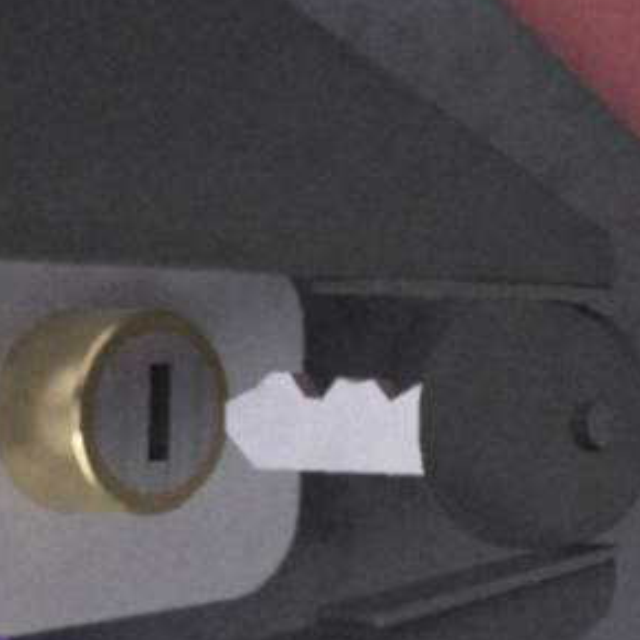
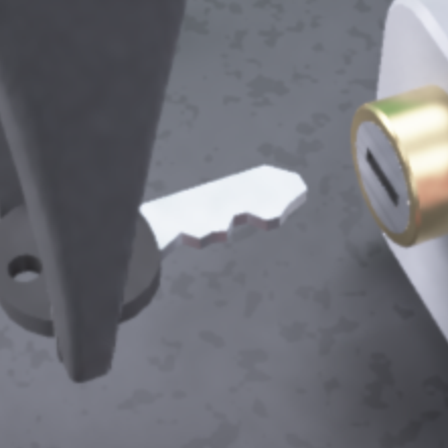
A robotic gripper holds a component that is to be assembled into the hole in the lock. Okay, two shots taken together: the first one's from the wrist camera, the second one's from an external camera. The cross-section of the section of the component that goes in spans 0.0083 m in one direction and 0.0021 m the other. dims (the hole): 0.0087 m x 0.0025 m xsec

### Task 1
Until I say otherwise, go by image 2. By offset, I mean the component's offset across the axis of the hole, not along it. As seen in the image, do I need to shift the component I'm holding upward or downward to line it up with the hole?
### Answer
downward
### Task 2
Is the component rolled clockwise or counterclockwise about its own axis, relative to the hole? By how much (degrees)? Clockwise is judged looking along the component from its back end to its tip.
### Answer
Counterclockwise, 3 degrees
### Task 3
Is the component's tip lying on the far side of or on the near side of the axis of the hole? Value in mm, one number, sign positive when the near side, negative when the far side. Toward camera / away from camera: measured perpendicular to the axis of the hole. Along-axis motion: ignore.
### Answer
+2.2
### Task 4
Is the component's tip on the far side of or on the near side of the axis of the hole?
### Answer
Near side
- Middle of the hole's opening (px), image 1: (159, 412)
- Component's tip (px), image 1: (235, 417)
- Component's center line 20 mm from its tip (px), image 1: (438, 421)
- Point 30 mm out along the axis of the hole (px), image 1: (450, 418)
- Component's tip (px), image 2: (302, 187)
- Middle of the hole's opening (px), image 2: (382, 177)
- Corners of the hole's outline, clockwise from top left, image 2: (367, 146), (399, 196), (397, 209), (365, 159)
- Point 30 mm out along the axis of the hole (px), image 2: (152, 252)
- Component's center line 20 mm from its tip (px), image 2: (145, 238)
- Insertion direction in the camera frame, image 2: [0.92, -0.31, 0.24]
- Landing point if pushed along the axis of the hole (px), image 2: (383, 160)
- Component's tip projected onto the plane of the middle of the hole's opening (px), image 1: (134, 414)
